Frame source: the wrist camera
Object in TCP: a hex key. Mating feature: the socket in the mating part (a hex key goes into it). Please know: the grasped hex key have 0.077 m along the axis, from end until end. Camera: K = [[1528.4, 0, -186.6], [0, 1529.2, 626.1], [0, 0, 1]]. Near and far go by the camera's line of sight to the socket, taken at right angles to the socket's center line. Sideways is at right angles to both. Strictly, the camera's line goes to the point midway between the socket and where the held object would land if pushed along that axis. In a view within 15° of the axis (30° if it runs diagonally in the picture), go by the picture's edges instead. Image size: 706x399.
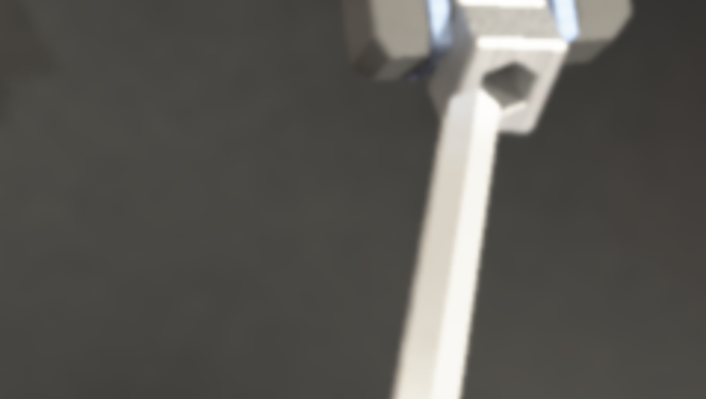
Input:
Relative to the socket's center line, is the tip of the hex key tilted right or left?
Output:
Right
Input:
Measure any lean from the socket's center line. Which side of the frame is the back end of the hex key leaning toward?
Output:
Left
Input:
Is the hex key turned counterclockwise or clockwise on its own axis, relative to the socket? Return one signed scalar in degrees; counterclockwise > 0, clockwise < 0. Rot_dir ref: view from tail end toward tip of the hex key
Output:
0
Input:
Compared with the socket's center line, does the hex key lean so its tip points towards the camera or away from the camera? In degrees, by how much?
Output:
13° away
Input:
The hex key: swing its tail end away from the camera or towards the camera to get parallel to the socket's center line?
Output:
Away
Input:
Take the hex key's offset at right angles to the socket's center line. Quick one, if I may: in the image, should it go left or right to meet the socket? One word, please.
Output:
right
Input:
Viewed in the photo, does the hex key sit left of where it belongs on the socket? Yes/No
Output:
Yes
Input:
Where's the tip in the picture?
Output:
(471, 112)
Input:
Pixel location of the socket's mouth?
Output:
(505, 89)
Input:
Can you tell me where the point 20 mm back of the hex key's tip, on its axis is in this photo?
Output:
(452, 226)
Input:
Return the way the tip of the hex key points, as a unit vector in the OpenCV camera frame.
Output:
[0.35, -0.71, 0.62]
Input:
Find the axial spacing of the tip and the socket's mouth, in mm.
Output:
4.0
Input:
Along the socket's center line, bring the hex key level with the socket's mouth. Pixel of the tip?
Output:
(461, 88)
